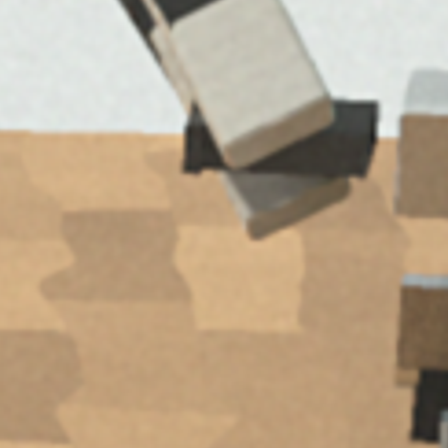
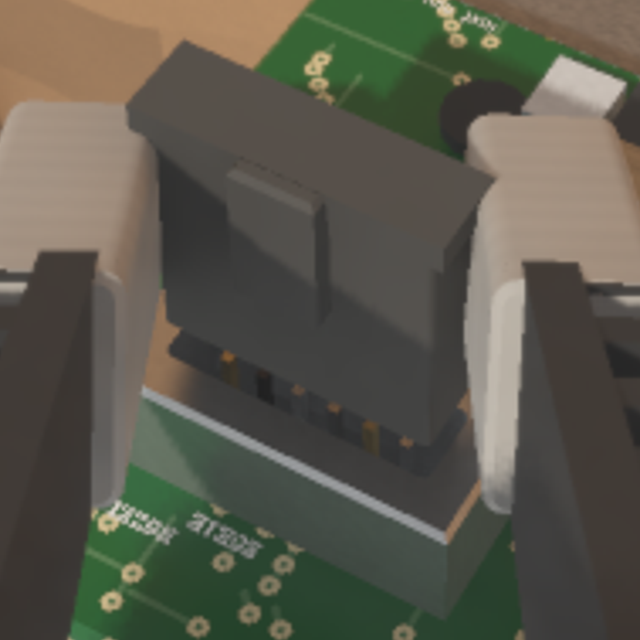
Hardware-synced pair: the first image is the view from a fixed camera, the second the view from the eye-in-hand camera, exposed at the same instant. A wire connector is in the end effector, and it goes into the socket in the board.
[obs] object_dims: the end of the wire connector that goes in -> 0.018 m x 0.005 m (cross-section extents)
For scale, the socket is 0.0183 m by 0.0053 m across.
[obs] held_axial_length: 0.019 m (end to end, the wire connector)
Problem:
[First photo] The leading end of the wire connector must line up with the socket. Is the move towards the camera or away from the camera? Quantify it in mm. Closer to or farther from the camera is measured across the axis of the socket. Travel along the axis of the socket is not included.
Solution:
0 mm

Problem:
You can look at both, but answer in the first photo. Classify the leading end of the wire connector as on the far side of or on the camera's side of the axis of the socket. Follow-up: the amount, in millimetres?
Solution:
0 mm

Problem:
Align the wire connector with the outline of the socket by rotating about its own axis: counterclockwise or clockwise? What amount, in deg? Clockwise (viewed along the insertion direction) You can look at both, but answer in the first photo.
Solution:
0 deg

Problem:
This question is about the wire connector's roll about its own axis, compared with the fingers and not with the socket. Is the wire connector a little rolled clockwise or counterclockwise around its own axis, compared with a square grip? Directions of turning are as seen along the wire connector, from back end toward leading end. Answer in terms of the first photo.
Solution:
Clockwise

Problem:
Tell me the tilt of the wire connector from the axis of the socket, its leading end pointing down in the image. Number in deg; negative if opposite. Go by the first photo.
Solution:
0
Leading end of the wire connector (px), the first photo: (374, 139)
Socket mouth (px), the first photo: (401, 141)
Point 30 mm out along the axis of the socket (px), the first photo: (119, 128)
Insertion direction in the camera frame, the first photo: [0.96, 0.08, -0.27]
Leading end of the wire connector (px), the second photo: (316, 355)
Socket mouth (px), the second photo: (316, 383)
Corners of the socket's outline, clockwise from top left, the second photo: (211, 291), (471, 414), (427, 480), (162, 353)
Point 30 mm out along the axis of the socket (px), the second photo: (301, 37)
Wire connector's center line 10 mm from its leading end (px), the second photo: (312, 250)
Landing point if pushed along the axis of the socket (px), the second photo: (317, 384)
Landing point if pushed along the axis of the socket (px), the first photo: (401, 140)

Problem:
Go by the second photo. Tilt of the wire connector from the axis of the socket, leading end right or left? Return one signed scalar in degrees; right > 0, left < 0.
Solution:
0

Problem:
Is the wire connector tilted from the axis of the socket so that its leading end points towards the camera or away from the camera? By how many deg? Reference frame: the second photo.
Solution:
0 deg
